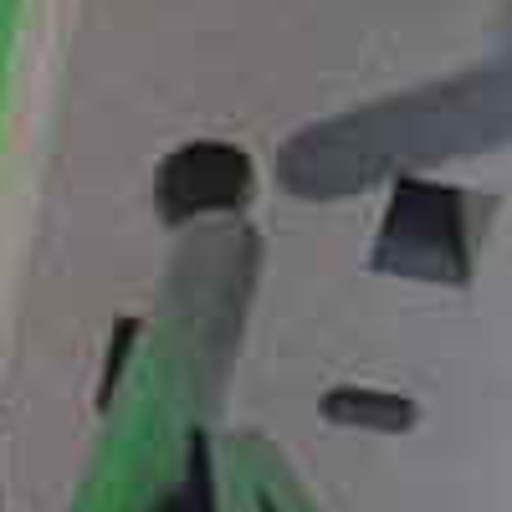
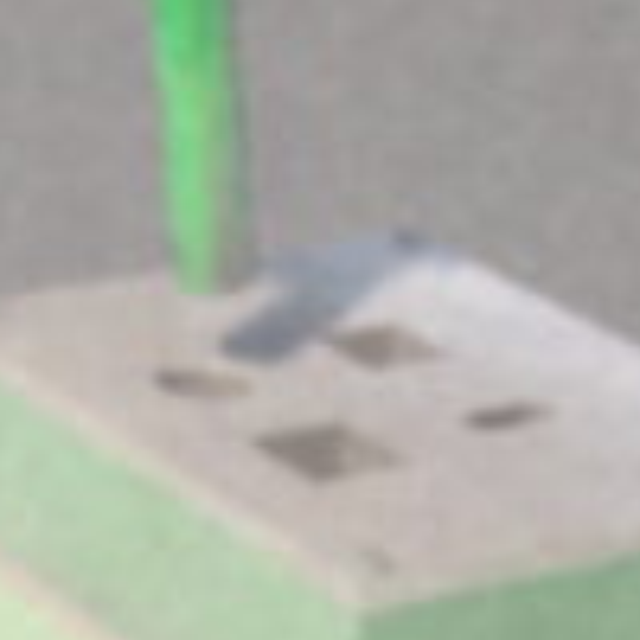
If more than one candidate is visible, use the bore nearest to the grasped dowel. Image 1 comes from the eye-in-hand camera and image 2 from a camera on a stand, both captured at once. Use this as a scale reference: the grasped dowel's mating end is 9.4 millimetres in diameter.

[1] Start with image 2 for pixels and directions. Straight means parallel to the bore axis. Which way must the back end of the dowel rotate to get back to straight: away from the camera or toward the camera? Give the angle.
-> Away from the camera, 10.3°
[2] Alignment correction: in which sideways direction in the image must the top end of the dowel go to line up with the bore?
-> Right
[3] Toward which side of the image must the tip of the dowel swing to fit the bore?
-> Left
